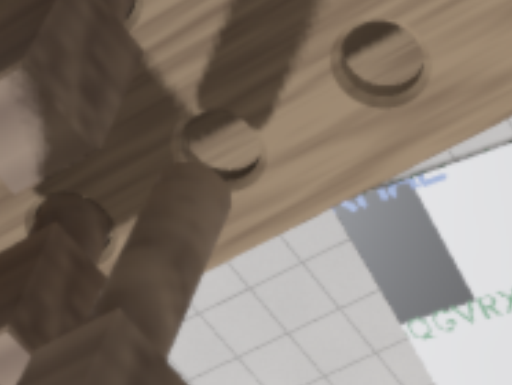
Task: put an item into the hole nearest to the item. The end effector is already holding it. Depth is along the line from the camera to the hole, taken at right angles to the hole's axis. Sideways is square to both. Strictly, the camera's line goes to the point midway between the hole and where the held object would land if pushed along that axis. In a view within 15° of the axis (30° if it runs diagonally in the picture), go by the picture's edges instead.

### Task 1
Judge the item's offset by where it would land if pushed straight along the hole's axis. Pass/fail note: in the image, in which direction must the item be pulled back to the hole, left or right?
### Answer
Right
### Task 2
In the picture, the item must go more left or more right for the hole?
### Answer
More right
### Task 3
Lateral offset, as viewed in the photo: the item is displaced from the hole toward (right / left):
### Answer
Left
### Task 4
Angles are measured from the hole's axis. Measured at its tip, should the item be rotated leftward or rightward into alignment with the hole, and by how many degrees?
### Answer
Leftward, 3°
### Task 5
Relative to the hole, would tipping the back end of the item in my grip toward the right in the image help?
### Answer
Yes
